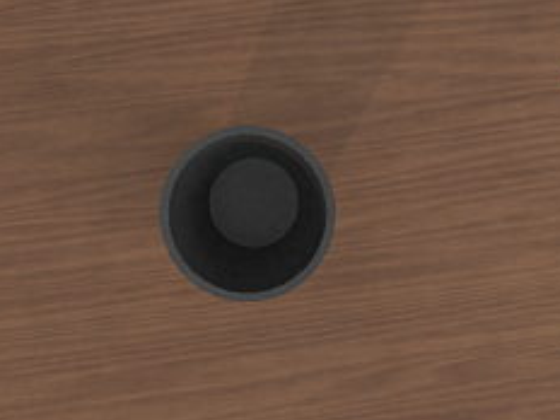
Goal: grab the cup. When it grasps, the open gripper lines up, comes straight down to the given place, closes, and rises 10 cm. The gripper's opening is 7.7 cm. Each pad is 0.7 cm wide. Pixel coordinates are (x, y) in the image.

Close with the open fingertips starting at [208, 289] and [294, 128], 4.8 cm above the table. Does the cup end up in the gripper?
Yes
